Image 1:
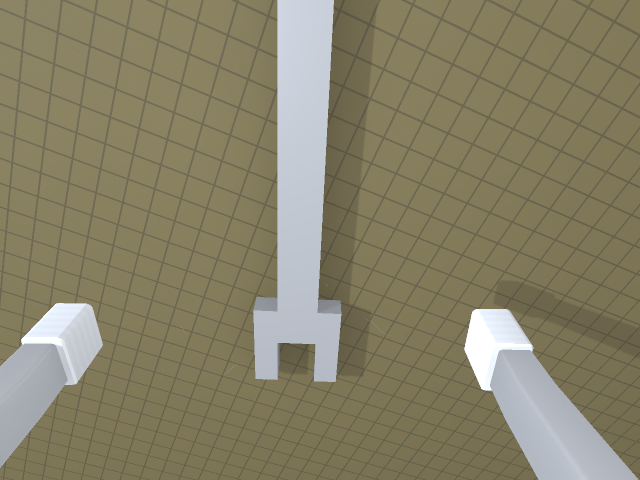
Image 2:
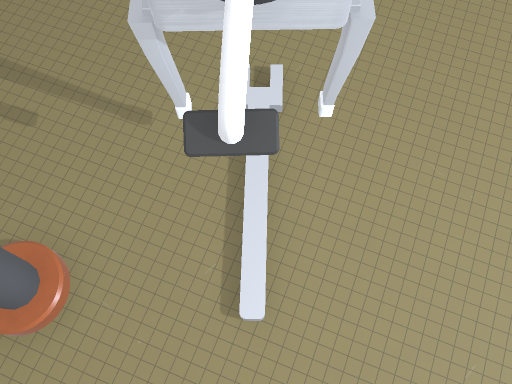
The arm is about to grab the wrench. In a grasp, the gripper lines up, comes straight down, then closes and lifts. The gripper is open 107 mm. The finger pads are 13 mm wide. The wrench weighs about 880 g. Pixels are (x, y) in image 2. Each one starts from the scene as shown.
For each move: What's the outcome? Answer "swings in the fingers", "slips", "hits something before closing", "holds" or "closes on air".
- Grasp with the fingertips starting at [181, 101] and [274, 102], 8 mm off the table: hits something before closing
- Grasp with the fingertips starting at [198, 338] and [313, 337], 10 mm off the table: closes on air
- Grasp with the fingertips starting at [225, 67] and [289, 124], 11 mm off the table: slips
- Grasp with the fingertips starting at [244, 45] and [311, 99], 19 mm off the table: closes on air
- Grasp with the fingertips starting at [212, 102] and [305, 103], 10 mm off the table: swings in the fingers
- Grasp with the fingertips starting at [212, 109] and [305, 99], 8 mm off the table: swings in the fingers
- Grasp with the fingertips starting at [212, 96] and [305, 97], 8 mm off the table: swings in the fingers
